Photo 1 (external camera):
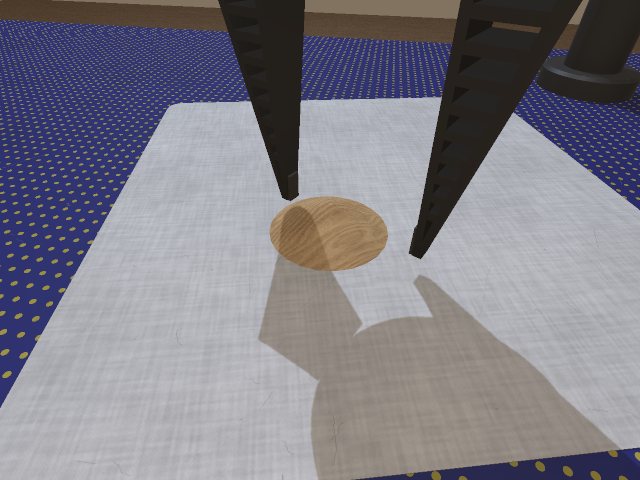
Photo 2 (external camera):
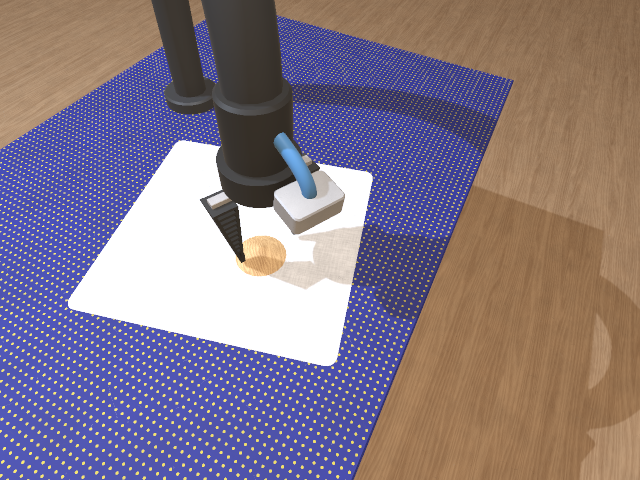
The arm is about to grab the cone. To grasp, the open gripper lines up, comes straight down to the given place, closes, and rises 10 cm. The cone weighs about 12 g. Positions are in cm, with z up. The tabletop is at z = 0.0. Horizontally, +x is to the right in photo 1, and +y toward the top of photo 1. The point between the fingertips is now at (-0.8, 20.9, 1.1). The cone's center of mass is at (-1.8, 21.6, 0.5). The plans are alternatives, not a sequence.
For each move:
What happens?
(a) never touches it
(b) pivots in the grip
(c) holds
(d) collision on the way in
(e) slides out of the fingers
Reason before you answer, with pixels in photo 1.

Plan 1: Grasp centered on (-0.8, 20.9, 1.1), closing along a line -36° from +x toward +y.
Open fingertips: (294, 198) and (411, 249)
Their height above the table: 1.1 cm
Way in: clear.
The fingers overlap it by 0.6 cm from their tips.
They meet a corner or a slope.
That's too steep for friction to hold.
Answer: e

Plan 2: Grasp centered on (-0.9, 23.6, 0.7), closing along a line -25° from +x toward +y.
Open fingertips: (290, 184) and (404, 215)
Their height above the table: 0.7 cm
Way in: clear.
The fingers overlap it by 0.1 cm from their tips.
They meet a corner or a slope.
That's too steep for friction to hold.
Answer: e
